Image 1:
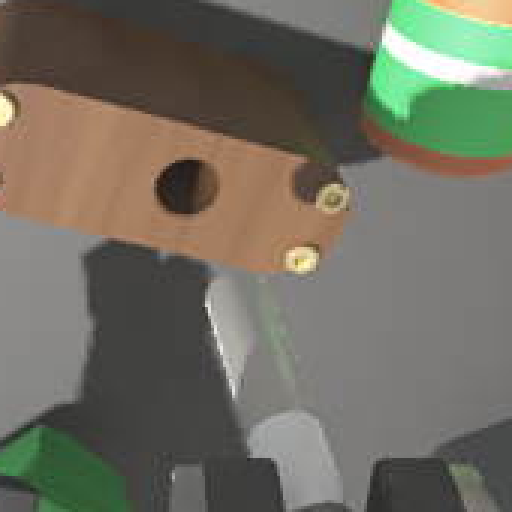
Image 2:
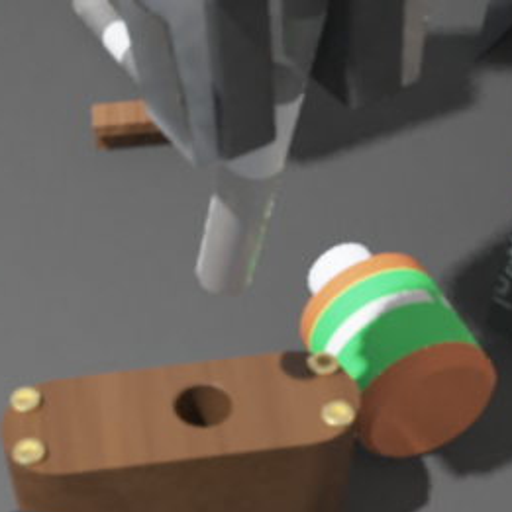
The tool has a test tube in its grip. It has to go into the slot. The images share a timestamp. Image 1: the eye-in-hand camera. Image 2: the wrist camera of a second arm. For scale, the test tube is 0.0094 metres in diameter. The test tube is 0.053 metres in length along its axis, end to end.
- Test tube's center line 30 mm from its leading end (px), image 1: (291, 456)
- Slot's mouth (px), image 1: (188, 189)
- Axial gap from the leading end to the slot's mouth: 30.6 mm
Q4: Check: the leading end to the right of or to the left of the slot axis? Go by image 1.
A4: Right
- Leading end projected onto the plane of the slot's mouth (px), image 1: (211, 186)
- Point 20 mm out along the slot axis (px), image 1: (200, 253)
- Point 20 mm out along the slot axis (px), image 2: (203, 330)
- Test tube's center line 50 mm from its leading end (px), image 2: (287, 19)
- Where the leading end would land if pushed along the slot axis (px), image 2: (220, 395)
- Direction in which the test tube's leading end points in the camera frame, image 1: [-0.17, -0.72, 0.67]
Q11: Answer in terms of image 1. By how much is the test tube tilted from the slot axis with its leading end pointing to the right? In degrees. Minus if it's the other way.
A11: -4
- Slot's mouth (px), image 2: (203, 403)
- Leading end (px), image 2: (223, 277)
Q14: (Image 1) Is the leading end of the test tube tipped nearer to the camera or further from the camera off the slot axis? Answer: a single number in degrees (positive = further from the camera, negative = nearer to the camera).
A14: -9
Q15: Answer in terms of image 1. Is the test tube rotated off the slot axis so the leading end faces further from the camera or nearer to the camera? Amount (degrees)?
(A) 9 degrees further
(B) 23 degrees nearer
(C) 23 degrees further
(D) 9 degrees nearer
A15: D
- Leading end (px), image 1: (235, 290)
